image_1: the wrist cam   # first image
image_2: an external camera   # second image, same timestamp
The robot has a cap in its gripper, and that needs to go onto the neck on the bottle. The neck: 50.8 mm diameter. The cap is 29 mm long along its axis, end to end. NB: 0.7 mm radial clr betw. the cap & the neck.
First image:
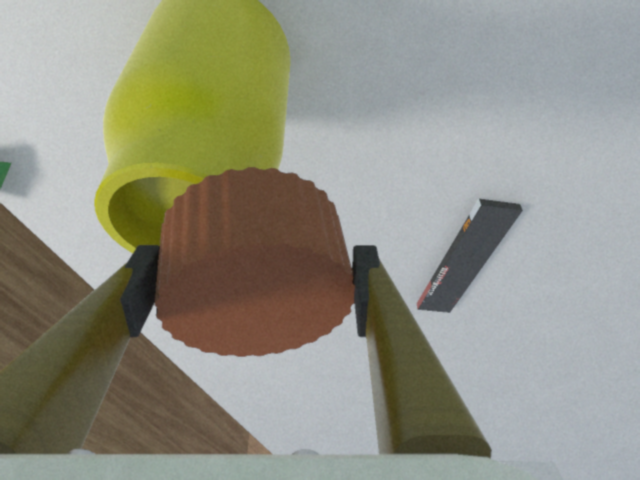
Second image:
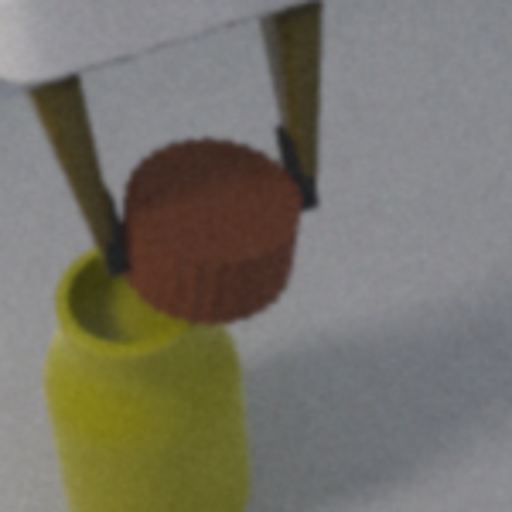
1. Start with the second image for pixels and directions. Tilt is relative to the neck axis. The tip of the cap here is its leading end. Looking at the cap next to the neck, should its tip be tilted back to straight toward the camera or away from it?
Its tip should be tilted back away from the camera.
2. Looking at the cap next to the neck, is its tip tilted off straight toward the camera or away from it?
Its tip is tilted off toward the camera.
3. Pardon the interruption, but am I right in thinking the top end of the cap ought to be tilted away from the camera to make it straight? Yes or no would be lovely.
No
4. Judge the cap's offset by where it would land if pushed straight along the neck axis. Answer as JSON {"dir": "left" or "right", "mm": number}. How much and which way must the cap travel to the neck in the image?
{"dir": "left", "mm": 26.4}
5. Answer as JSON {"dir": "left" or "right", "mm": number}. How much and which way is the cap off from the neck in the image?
{"dir": "right", "mm": 26.4}
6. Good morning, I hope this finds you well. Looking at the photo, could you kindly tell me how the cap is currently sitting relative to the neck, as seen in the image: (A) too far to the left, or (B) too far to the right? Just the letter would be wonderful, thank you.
B
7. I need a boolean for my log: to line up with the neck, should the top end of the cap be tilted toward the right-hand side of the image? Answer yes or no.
no
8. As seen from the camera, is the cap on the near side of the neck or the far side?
far
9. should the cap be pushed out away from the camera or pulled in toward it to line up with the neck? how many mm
pulled in toward the camera, 6.3 mm
